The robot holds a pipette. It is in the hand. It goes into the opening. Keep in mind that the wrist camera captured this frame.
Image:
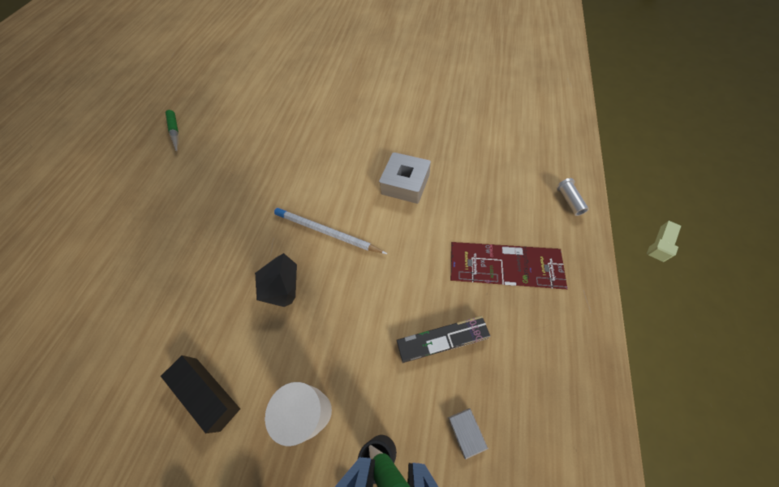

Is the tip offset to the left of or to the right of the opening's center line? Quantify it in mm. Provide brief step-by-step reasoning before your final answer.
Tip at [370, 447], opening at [375, 461]
Gap along the axis ≈ 6.9 mm
Pushed straight in, it lands at [372, 445]
Its miss has a component of 3.5 px to the left
Scale that way ≈ 1.87 px/mm
Offset = 3.5 / 1.87 = 1.9 mm
Answer: 1.9 mm left
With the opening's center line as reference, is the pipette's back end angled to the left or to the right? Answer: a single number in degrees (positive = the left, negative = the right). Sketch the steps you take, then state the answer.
Tip at [370, 447]
50 mm back along its center line: [389, 481]
If it were straight, that would be at [355, 462]
The difference has a component of 34.4 px to the right
At about 2.67 px/mm, that's 34.4 / 2.67 = 12.9 mm
Its back end leans asin(12.9 / 50) = 15° that way, so its tip points to the left
Answer: -15
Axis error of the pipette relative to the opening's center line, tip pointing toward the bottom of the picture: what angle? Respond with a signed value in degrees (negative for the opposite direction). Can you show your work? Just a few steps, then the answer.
Tip at [370, 447]
50 mm back along its center line: [389, 481]
If it were straight, that would be at [355, 462]
The difference has a component of 19.9 px toward the bottom of the picture
At about 3.31 px/mm, that's 19.9 / 3.31 = 6.0 mm
Its back end leans asin(6.0 / 50) = 7° that way, so its tip points toward the top of the picture
Answer: -7
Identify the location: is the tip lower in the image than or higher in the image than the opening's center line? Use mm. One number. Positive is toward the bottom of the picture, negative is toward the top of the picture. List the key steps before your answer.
Tip at [370, 447], opening at [375, 461]
Gap along the axis ≈ 6.9 mm
Pushed straight in, it lands at [372, 445]
Its miss has a component of 15.8 px toward the top of the picture
Scale that way ≈ 2.26 px/mm
Offset = 15.8 / 2.26 = 7.0 mm
Answer: -7.0
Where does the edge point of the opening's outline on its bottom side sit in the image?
[375, 480]
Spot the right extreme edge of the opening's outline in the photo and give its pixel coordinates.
[390, 461]
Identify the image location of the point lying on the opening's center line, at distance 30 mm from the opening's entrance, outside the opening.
[368, 471]
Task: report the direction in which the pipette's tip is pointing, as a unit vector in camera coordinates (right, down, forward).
[-0.20, 0.35, 0.91]
